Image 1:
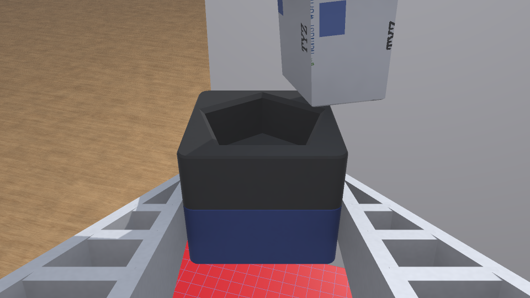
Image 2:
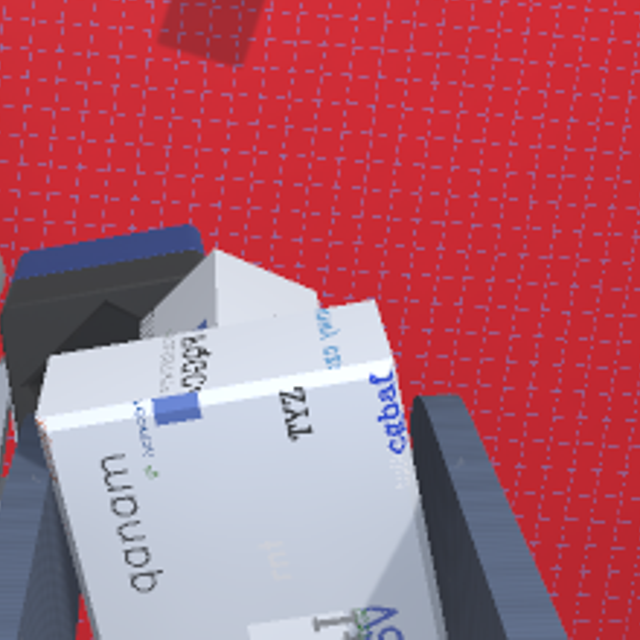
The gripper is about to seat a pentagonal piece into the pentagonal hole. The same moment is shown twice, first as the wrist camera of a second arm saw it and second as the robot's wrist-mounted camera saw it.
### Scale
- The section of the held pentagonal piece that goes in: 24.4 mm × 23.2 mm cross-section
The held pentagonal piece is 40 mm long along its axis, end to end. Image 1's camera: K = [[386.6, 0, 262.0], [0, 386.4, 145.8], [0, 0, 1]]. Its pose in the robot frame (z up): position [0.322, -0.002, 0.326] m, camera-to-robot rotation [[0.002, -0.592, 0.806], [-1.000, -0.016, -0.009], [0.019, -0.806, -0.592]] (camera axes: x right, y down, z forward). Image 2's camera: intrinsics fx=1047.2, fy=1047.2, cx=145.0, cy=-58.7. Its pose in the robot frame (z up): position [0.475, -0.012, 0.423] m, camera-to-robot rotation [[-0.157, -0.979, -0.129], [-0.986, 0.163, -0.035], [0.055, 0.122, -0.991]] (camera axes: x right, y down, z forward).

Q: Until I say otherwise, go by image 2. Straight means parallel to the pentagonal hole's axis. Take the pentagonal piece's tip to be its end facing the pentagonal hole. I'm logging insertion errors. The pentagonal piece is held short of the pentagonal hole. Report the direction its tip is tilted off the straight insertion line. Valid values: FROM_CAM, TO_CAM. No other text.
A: TO_CAM
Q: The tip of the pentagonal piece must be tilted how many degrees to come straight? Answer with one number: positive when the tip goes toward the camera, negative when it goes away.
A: -11°
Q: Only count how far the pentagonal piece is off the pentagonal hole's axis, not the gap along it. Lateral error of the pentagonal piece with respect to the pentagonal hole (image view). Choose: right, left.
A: Right
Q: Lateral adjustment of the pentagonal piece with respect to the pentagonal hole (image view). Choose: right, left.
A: Left
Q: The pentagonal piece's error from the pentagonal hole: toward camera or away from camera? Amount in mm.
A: Toward camera, 10.2 mm.
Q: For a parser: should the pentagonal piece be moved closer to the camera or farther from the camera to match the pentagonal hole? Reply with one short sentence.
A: It should be moved farther from the camera.
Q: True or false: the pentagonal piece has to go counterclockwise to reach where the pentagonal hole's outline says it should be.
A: False.
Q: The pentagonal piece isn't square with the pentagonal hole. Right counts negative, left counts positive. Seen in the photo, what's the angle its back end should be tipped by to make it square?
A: -5°
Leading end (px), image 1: (337, 80)
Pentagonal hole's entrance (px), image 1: (262, 117)
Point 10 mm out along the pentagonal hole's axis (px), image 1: (262, 72)
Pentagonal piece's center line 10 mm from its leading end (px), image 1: (339, 38)
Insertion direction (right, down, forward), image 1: [0.00, 0.87, 0.49]
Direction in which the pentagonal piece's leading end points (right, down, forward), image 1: [0.09, 0.76, 0.64]
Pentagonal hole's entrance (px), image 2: (122, 401)
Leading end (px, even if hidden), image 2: (233, 329)
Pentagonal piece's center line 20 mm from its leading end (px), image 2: (239, 424)
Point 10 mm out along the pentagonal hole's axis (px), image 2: (121, 435)
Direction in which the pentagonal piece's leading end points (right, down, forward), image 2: [0.04, -0.20, 0.98]
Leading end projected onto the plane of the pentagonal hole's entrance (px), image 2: (229, 316)
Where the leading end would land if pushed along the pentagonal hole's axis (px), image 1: (335, 100)
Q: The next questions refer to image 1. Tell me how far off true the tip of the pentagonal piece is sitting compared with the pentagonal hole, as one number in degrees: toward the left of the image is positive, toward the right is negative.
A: -4°
